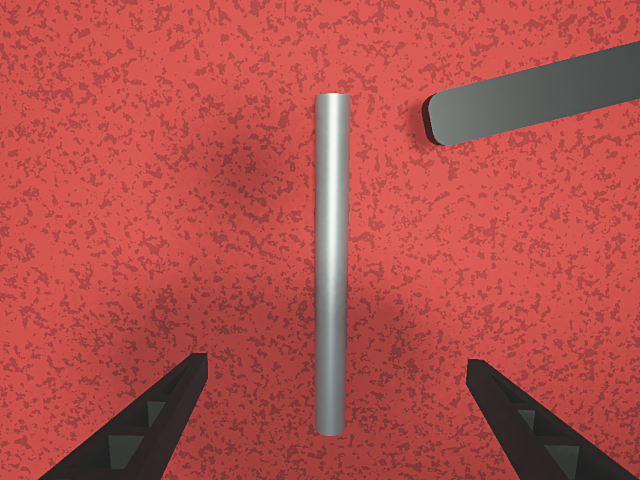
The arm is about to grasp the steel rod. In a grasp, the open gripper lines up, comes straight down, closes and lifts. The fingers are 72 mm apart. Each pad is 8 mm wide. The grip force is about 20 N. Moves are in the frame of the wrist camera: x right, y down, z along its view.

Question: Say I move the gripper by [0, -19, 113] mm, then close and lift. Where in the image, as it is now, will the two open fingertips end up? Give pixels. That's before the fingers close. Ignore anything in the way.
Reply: [259, 270] and [398, 273]

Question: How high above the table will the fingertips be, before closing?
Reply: 7 mm

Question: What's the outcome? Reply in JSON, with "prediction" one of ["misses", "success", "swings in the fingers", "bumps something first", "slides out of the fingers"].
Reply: {"prediction": "success"}

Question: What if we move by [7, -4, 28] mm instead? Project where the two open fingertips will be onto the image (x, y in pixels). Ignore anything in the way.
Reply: [247, 332] and [461, 337]

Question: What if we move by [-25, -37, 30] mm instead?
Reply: [155, 233] and [367, 238]

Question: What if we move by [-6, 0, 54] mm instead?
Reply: [224, 329] and [408, 333]

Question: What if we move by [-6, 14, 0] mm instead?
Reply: [187, 417] and [445, 422]
